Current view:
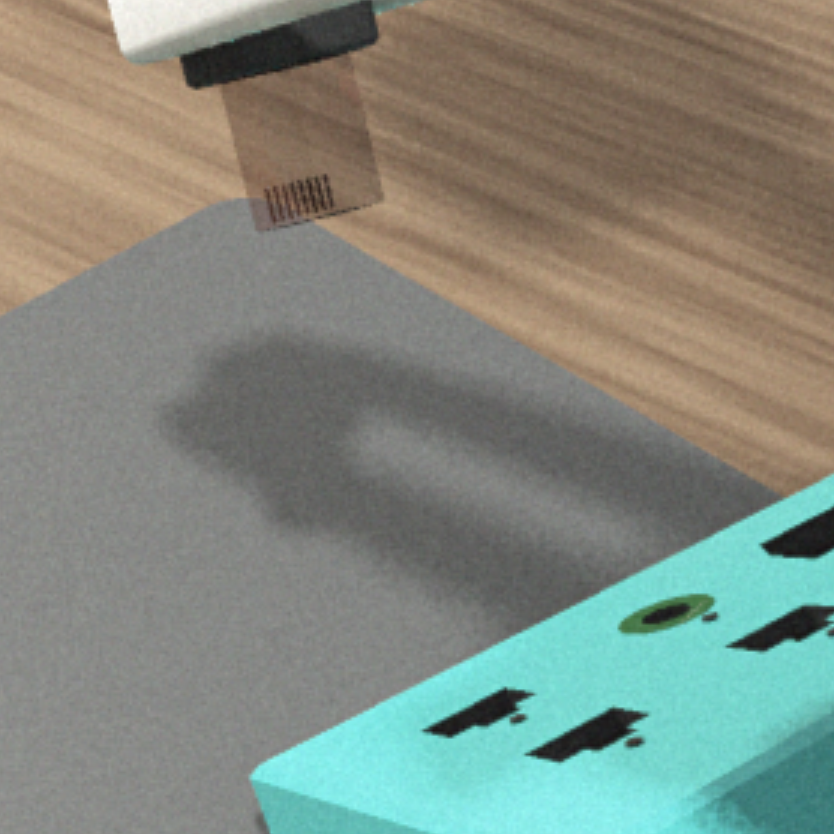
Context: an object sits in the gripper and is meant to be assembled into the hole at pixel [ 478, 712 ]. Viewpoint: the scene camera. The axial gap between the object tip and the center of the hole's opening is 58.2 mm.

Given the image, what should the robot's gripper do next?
Tilt the object's back end 5° left and 2° to the near side, pivoting on its tip. Turn it 2° clockwise, as seen from its back end. Move the object 1 mm left and 11 mm to the far side. Then push it straight in.
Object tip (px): (320, 217)
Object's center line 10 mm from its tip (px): (296, 118)
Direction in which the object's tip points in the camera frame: [0.23, 0.95, 0.22]
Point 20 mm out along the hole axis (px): (422, 548)
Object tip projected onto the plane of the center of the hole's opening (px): (498, 737)
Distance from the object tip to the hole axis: 11 mm
